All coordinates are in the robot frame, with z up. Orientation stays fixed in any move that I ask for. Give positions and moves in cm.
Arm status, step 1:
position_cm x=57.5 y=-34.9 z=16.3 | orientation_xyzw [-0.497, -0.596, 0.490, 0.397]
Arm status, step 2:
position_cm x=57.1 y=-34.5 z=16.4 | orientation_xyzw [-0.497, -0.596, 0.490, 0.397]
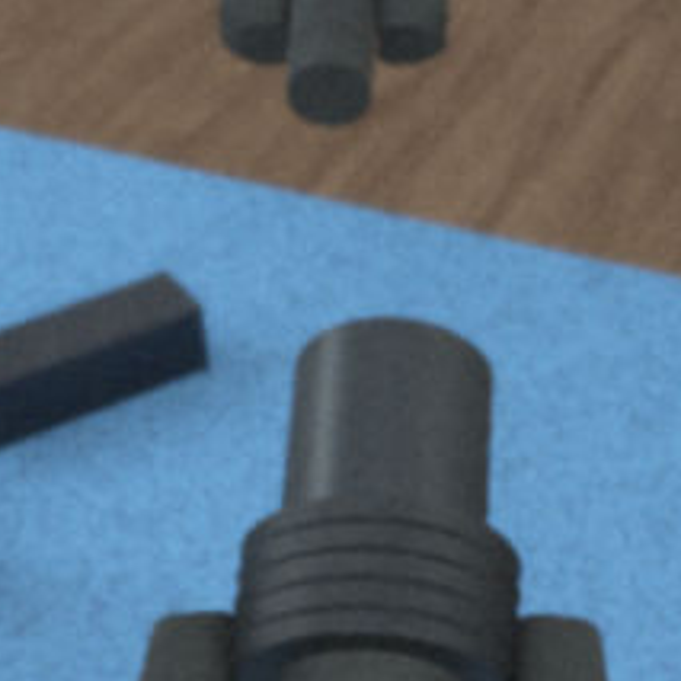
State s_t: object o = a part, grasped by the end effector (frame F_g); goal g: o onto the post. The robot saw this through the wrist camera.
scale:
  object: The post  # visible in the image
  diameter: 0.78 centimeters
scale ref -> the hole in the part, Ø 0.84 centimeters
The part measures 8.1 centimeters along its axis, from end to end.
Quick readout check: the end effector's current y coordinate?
-34.5

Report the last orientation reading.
[-0.497, -0.596, 0.490, 0.397]

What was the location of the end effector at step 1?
x=57.5 y=-34.9 z=16.3

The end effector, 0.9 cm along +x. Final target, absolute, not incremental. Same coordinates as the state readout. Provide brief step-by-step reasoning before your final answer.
Now at x=57.1 y=-34.5 z=16.4
Move by x=0.9 y=0.0 z=0.0
x: 57.1 + 0.9 = 58.0
y: -34.5 + 0.0 = -34.5
z: 16.4 + 0.0 = 16.4
=> x=58.0 y=-34.5 z=16.4
